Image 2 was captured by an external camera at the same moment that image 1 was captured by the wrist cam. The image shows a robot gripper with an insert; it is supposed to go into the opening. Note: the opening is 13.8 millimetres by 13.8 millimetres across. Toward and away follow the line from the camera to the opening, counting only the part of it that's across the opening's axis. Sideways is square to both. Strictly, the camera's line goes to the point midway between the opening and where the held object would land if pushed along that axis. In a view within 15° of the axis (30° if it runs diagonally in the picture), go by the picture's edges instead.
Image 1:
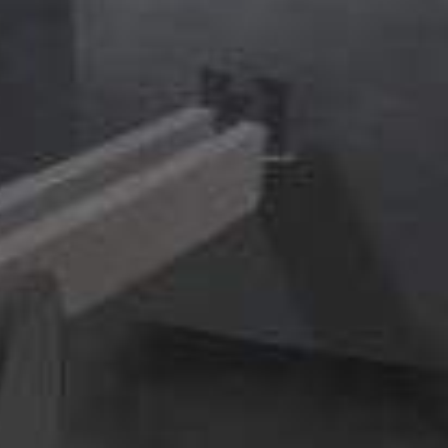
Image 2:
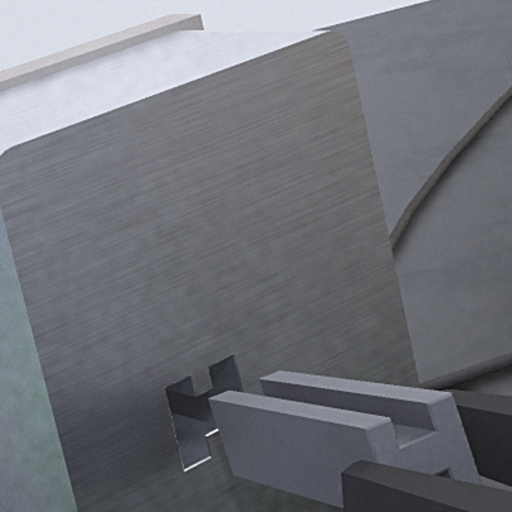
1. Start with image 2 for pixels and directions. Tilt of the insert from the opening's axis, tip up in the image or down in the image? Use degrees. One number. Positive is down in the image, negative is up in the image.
0.9
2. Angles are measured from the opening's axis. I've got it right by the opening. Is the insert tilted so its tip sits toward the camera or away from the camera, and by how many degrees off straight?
Tip away from the camera, 20.4°
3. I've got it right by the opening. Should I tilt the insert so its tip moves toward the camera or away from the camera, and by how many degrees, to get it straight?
Tip toward the camera, 20.4°
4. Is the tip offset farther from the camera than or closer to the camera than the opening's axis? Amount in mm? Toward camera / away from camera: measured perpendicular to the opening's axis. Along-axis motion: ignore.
0.5 mm farther
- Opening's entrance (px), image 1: x=243, y=115
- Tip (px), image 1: x=226, y=155
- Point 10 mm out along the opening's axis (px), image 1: x=225, y=150
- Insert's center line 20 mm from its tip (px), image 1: x=145, y=197
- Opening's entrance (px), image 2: x=209, y=412
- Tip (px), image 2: x=256, y=422
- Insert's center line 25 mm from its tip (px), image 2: x=313, y=434
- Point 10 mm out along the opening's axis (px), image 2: x=248, y=422
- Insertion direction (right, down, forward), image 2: [-0.62, -0.05, 0.78]
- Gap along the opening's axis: 11.1 mm
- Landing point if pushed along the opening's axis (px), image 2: x=212, y=410
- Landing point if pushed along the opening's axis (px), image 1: x=247, y=115
